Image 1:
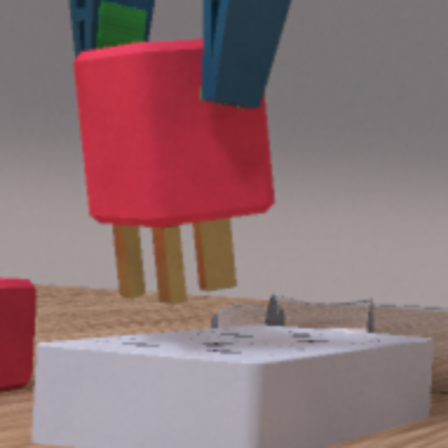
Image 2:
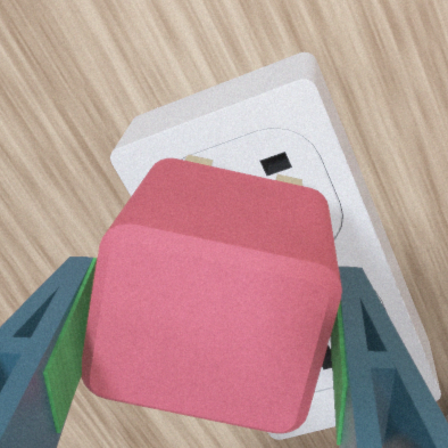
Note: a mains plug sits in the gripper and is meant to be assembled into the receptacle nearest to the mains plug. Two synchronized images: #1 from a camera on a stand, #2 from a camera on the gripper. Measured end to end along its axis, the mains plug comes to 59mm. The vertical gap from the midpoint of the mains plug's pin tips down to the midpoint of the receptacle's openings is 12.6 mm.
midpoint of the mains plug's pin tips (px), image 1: (189, 294)
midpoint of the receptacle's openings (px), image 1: (201, 346)
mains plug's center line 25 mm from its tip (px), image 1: (179, 188)
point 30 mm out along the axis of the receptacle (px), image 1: (208, 221)
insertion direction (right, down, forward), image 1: [-0.05, 1.00, -0.03]
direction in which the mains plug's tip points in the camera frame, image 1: [0.09, 0.99, 0.08]
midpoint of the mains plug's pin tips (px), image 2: (236, 209)
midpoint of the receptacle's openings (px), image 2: (251, 206)
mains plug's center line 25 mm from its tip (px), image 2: (226, 252)
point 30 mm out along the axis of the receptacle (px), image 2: (240, 274)
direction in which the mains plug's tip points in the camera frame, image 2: [0.03, -0.29, 0.96]
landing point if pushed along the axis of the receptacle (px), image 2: (241, 185)
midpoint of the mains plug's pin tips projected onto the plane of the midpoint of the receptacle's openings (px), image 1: (186, 347)

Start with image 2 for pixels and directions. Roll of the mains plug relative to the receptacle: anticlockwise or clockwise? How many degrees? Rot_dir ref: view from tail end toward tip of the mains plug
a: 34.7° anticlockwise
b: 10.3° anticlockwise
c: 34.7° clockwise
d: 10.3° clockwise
c

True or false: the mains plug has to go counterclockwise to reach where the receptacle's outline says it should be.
True.

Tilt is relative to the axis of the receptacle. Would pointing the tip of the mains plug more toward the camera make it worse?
No

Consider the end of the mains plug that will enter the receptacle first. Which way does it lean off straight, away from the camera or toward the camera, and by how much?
Away from the camera, 10.0°

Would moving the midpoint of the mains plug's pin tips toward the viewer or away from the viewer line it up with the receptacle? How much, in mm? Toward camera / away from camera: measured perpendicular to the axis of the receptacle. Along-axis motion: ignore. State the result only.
away, 6 mm

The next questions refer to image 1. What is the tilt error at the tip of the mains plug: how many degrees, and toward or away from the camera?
4.8° away from the camera

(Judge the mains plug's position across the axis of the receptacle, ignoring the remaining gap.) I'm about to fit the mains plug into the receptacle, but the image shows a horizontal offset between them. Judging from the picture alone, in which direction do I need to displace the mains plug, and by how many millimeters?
Right, 3 mm.

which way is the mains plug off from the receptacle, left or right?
left
